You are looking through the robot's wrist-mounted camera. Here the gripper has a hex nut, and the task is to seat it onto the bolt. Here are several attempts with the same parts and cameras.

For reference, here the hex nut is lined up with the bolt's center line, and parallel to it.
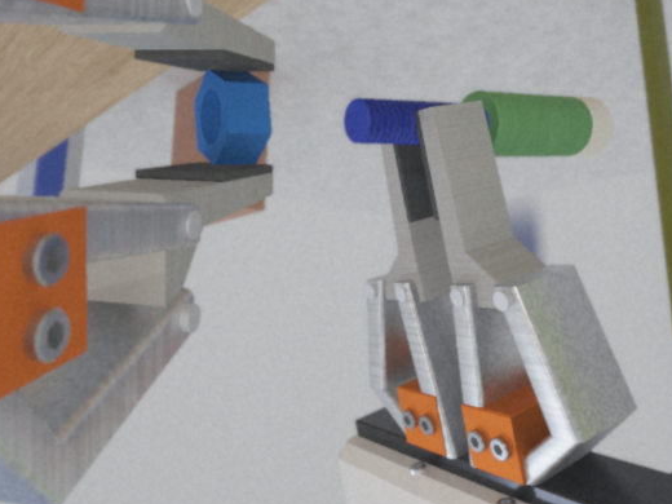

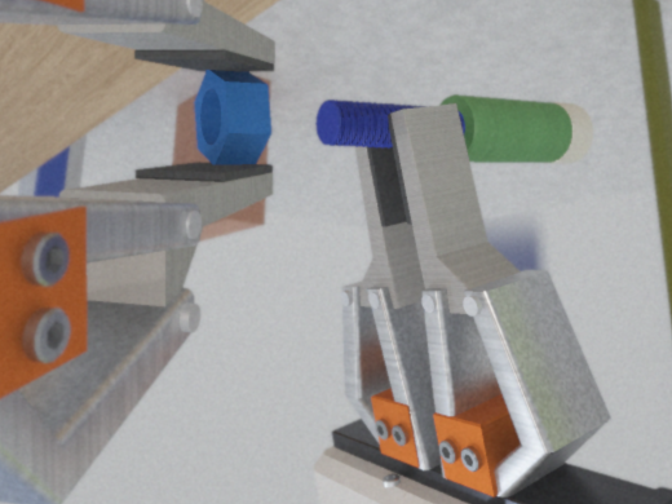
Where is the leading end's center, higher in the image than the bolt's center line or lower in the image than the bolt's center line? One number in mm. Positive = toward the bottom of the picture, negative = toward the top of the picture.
-0.3

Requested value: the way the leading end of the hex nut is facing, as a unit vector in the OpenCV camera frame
[0.83, -0.02, 0.55]
